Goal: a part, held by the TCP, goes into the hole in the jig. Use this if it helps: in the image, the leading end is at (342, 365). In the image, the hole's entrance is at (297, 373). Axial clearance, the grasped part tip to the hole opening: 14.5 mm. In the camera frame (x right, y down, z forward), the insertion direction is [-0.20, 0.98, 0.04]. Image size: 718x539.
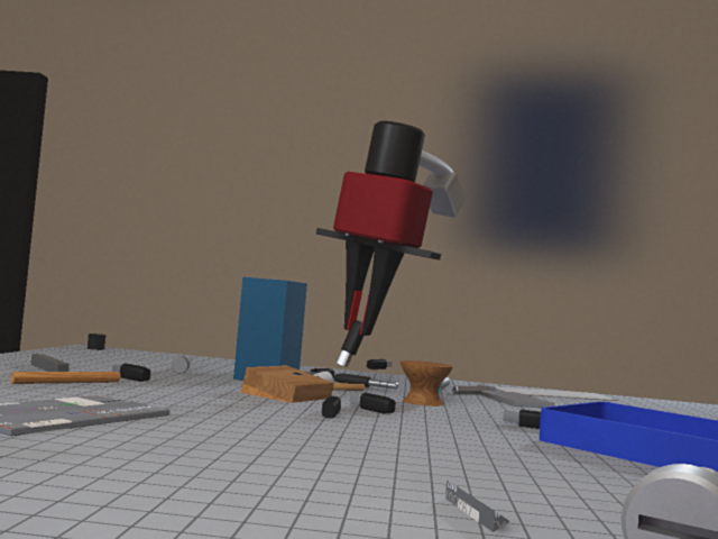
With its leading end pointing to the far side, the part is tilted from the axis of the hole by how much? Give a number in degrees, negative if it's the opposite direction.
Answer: -11
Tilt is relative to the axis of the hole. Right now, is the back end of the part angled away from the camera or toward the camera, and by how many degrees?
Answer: Away from the camera, 11 degrees
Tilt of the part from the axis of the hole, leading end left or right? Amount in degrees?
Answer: left, 12 deg
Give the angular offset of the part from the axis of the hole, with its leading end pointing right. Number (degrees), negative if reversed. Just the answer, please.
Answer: -12
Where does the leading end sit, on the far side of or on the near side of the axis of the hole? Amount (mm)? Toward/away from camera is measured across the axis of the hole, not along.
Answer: Can't tell exactly from this view: probably between 11.0 mm to the near side and 9.0 mm to the far side. A closer look or another angle would help.
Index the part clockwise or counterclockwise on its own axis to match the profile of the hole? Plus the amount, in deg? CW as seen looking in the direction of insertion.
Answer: Can't tell exactly from this view: somewhere between 48 deg clockwise and 8 deg counterclockwise. A closer look or another angle would help.
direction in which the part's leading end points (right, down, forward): [-0.40, 0.90, -0.15]
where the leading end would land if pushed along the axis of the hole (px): (338, 382)
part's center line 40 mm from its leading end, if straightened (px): (351, 319)
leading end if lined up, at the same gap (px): (300, 357)
